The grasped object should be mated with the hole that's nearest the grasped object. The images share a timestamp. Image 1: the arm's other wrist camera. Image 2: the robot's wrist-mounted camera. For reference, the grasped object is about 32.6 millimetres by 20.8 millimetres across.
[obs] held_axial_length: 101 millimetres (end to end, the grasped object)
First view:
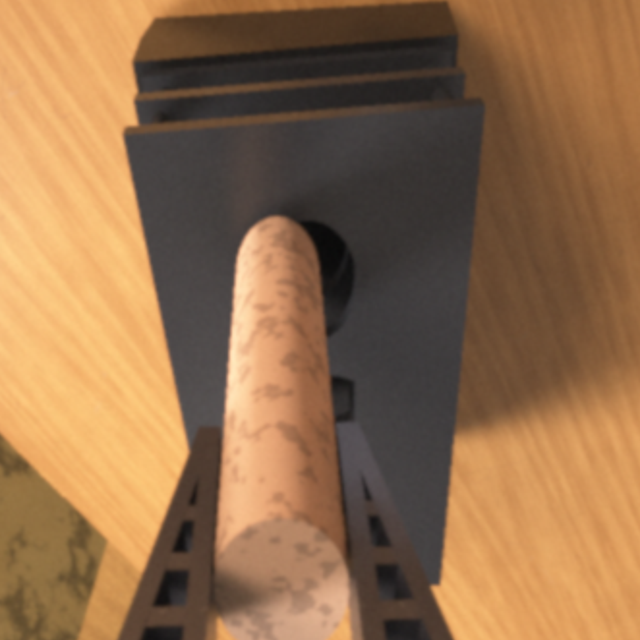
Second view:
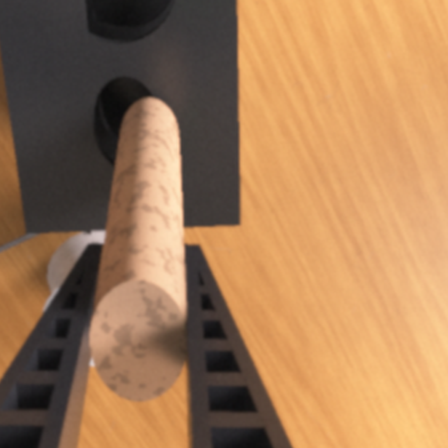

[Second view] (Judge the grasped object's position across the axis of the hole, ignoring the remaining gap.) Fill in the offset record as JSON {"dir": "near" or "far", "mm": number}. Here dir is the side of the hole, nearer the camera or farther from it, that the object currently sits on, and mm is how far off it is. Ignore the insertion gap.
{"dir": "far", "mm": 3}

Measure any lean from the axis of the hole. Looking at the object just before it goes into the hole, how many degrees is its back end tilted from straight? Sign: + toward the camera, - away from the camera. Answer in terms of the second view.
-2°

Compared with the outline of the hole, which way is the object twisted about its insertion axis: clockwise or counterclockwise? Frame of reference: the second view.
It's twisted clockwise.

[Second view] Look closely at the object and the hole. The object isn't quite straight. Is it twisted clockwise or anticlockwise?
clockwise

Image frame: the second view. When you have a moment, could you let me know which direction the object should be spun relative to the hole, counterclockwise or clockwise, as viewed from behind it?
Counterclockwise

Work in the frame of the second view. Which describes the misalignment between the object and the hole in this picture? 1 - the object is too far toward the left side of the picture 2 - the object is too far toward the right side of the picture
2

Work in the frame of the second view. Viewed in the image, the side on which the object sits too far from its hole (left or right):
Right
